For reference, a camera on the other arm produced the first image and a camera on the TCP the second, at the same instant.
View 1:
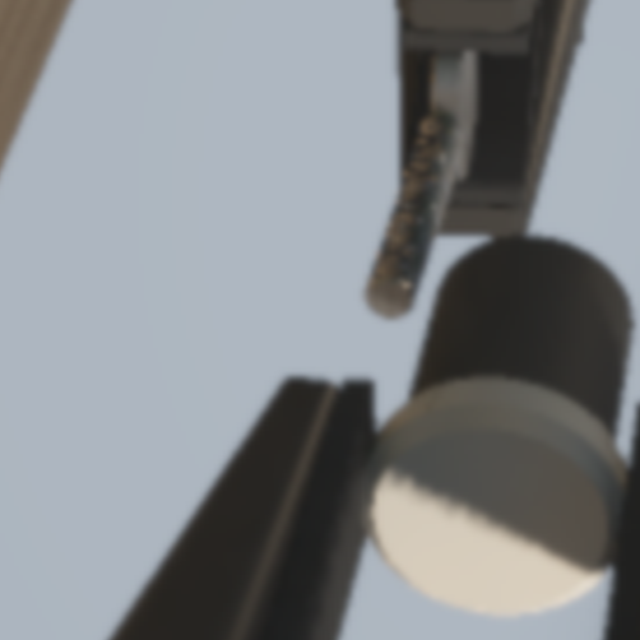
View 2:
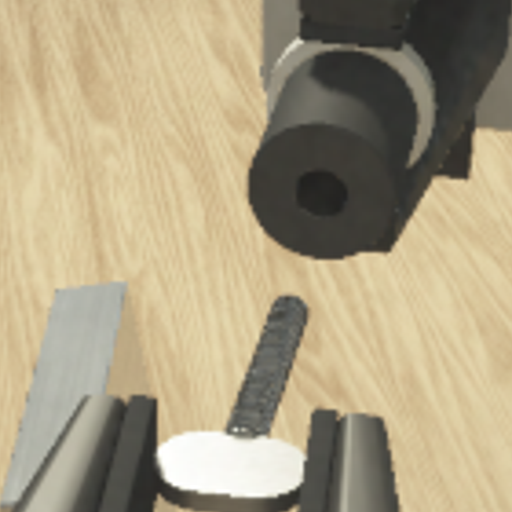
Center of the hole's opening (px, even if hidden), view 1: (534, 315)
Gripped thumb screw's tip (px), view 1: (388, 299)
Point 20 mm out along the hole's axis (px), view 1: (564, 173)
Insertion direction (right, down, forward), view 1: [-0.05, 0.53, -0.84]
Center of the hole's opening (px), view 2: (321, 194)
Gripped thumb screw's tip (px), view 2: (290, 310)
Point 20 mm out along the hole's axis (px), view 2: (287, 293)
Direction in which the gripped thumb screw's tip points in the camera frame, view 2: [0.11, -0.48, 0.87]
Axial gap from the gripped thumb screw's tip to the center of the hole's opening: 3.5 mm
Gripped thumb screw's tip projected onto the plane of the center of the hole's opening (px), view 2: (296, 293)
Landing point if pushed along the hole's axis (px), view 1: (381, 326)

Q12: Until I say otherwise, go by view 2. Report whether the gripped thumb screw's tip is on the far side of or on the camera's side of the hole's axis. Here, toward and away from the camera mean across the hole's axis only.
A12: Far side

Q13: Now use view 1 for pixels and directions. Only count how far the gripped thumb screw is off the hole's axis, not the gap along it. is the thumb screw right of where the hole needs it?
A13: no
